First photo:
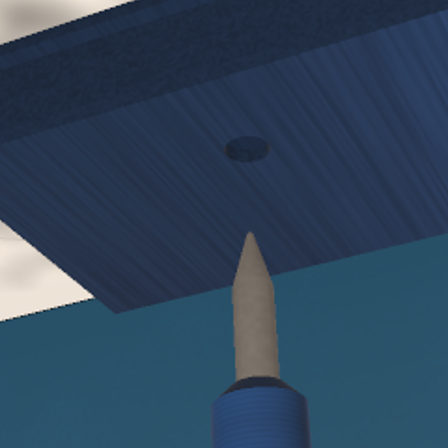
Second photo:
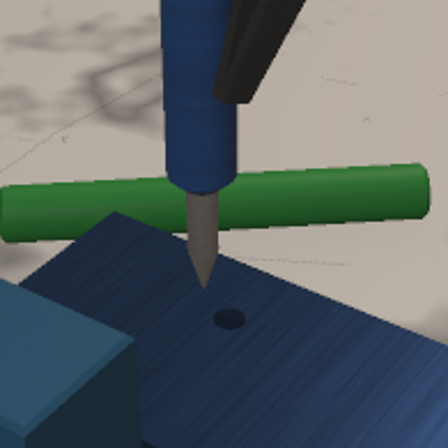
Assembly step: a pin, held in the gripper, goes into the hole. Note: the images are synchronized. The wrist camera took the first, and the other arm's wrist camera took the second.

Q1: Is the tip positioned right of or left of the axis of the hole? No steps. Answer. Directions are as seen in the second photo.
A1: left
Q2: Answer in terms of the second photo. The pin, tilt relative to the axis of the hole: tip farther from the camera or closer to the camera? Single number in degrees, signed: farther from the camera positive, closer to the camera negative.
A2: 1
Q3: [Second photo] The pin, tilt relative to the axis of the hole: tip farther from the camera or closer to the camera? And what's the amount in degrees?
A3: 1° farther
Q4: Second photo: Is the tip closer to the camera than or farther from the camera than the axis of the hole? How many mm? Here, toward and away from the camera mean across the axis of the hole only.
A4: 2.2 mm closer
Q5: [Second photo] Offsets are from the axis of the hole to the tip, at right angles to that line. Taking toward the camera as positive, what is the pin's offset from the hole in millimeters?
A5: 2.2 mm
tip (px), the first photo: (250, 234)
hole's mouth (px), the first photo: (247, 149)
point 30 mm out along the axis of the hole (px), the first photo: (256, 419)
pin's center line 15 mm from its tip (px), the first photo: (257, 367)
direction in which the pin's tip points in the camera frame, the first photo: [-0.06, -0.85, 0.53]
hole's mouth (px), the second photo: (229, 319)
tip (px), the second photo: (203, 285)
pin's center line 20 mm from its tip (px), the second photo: (201, 165)
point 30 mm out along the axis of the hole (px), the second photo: (229, 139)
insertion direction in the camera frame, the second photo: [-0.02, 0.82, 0.57]
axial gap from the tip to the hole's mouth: 7.8 mm
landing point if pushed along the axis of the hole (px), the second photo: (204, 329)
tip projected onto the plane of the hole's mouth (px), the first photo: (247, 171)
